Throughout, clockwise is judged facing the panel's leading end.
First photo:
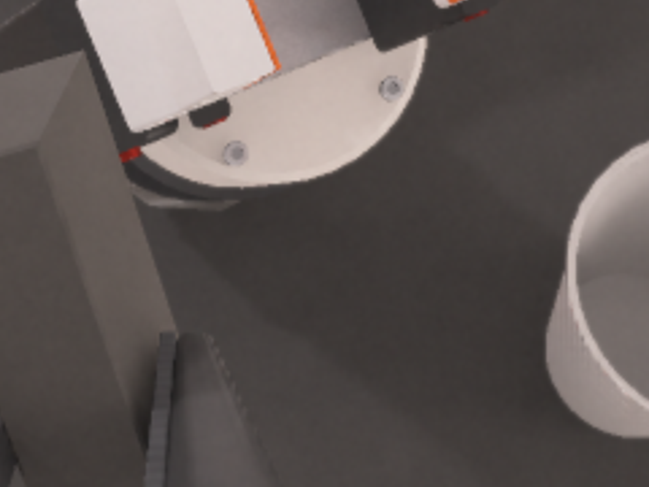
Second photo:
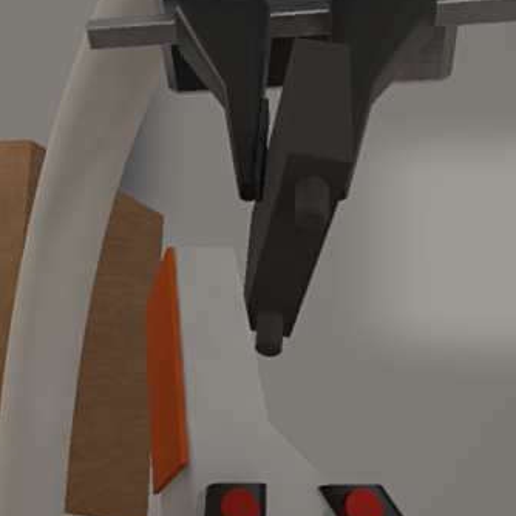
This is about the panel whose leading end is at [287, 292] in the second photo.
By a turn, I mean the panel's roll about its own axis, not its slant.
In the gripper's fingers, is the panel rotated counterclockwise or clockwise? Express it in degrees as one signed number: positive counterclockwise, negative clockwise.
-13
